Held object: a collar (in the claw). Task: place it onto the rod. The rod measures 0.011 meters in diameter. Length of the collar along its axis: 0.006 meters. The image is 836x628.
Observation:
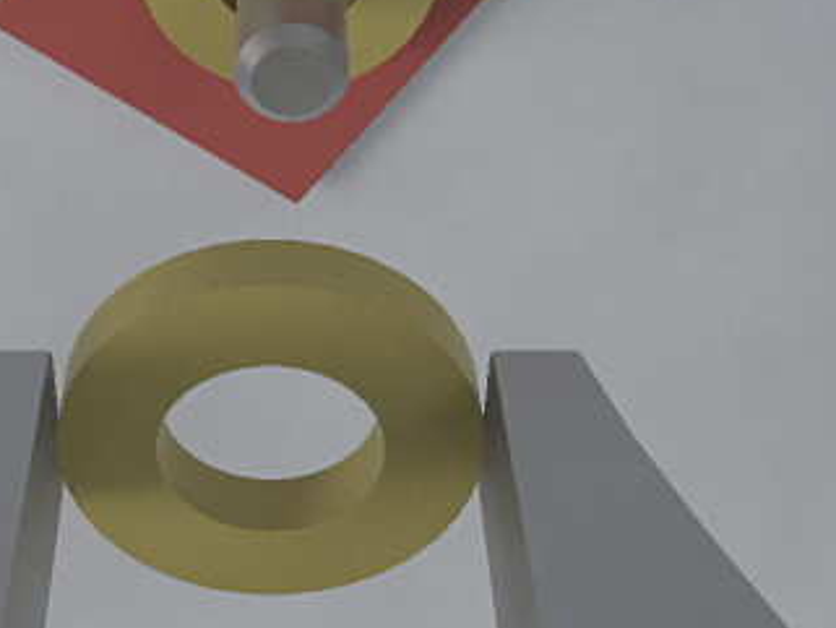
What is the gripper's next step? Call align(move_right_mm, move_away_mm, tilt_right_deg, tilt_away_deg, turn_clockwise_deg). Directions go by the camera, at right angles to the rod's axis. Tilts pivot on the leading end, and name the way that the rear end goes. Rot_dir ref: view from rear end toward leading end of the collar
align(2.1, -6.9, 0, 0, 0)

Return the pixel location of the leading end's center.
(270, 401)

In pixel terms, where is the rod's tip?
(292, 82)

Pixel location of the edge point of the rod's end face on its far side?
(292, 116)

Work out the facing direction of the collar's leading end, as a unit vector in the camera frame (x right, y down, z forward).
[0.02, -0.59, 0.81]

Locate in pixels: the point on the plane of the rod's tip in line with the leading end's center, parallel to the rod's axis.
(270, 143)
